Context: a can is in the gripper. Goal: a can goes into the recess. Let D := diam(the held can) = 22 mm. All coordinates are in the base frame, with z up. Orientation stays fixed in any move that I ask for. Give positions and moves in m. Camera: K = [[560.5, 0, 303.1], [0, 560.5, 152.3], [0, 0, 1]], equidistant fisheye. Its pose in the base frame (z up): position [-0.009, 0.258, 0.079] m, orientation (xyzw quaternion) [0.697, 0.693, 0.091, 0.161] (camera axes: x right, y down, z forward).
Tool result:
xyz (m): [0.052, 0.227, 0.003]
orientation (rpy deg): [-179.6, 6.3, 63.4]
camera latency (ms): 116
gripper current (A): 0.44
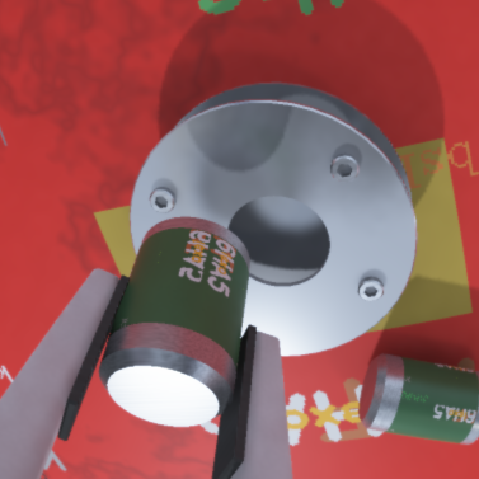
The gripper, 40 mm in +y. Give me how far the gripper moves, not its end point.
[0.000, 0.040, 0.000]
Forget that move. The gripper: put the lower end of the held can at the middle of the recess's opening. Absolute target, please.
[0.058, 0.241, -0.013]
